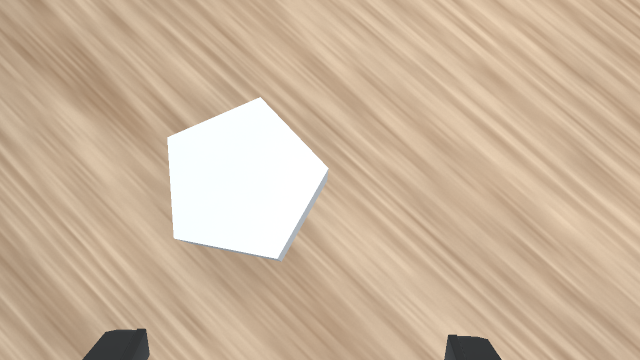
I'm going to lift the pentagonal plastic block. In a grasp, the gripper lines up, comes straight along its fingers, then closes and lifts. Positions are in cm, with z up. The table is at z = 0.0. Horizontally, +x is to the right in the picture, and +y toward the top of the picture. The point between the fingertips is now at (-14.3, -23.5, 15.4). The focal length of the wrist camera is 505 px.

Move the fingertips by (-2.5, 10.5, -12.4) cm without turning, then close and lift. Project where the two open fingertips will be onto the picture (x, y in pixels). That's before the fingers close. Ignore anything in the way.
(191, 103) and (328, 106)

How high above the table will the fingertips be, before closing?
3.0 cm

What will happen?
A finger catches its edge, and pushes it aside.

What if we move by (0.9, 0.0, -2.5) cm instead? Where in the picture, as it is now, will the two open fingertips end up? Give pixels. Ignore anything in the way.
(207, 330) and (453, 335)
